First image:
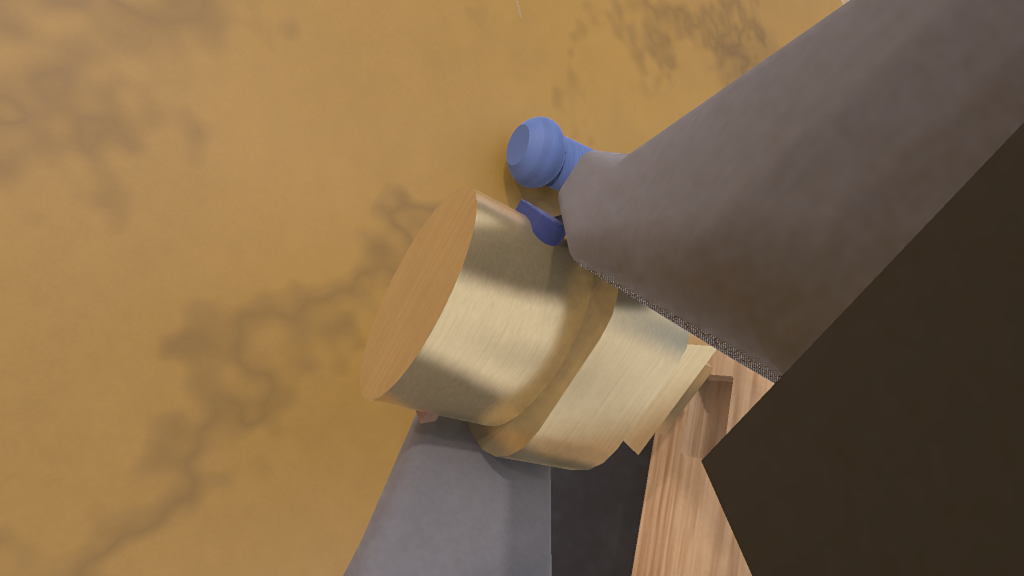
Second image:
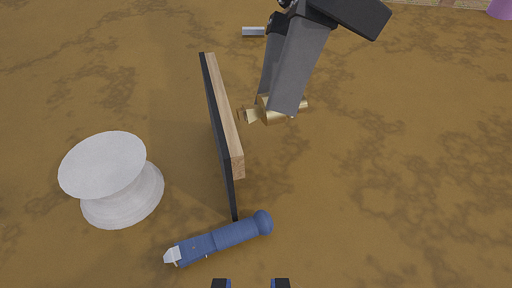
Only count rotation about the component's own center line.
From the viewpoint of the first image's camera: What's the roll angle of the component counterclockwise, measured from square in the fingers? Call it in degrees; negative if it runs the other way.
6.2
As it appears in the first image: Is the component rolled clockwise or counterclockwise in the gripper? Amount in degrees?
Counterclockwise, 6.2 degrees
